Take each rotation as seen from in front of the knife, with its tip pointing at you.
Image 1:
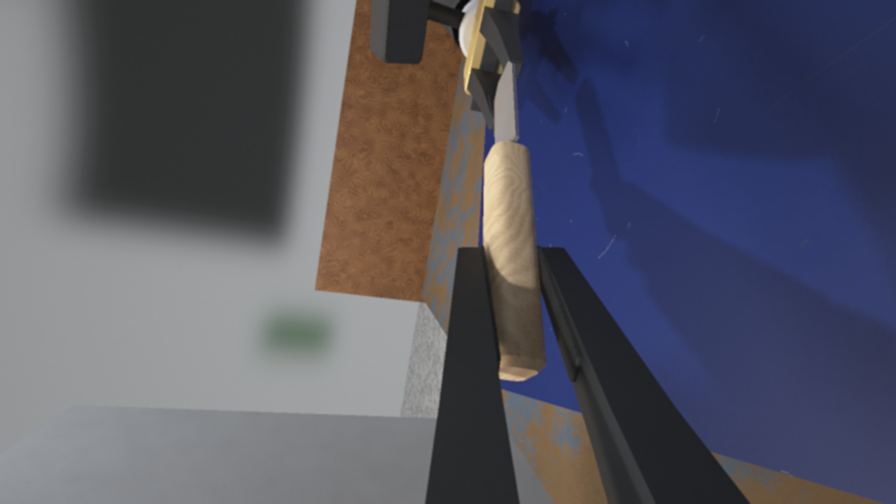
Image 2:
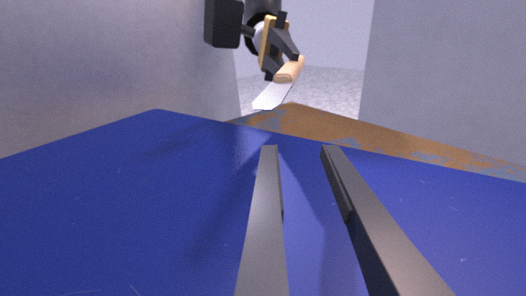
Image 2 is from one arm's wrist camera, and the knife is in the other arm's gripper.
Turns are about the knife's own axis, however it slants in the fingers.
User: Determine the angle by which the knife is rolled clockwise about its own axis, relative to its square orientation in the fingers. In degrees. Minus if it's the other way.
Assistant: -16
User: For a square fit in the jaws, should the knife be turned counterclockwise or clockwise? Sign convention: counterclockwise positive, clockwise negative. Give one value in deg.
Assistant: -16
